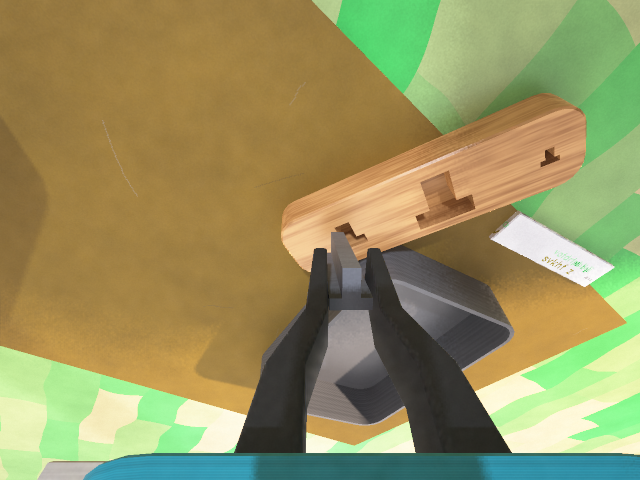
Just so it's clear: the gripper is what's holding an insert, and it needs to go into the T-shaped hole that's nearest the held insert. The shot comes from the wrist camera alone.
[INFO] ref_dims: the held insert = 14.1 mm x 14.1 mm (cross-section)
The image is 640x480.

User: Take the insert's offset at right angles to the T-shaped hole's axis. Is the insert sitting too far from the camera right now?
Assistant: Yes

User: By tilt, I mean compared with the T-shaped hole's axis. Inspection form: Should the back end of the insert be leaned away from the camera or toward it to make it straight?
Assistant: The back end should be leaned 28° away from the camera.

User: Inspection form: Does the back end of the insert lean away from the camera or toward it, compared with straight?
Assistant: The back end leans 28° toward the camera.

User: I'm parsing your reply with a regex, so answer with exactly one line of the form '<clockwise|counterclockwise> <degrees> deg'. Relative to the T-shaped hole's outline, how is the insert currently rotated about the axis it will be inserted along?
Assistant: clockwise 27 deg

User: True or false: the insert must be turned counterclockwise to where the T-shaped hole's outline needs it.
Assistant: True

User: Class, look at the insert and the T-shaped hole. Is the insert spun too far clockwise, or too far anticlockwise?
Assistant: clockwise

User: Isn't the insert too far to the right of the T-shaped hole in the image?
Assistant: No

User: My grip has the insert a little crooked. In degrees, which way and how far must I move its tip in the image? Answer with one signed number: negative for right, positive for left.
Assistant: -4°

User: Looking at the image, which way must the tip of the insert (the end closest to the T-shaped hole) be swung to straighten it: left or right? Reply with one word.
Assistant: right
